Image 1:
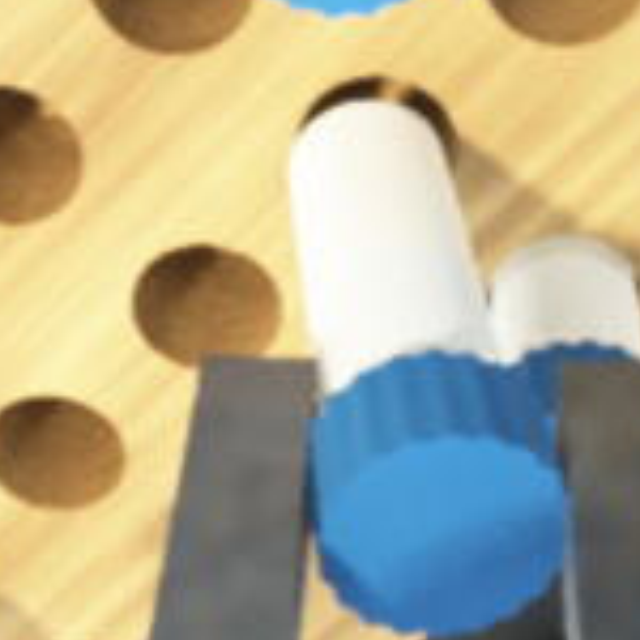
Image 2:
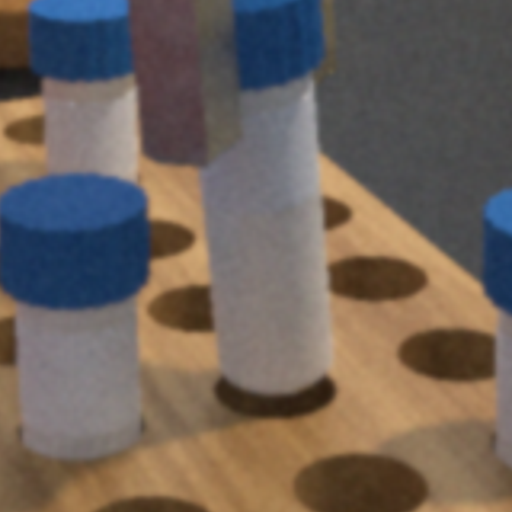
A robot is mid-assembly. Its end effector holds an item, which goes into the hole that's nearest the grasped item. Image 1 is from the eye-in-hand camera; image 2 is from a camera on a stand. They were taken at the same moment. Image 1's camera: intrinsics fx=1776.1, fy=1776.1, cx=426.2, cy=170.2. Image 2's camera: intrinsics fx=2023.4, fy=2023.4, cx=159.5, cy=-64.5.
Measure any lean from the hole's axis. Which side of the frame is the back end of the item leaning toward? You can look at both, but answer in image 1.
Right
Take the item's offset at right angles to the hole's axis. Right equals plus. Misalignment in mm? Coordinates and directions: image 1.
-1.0 mm
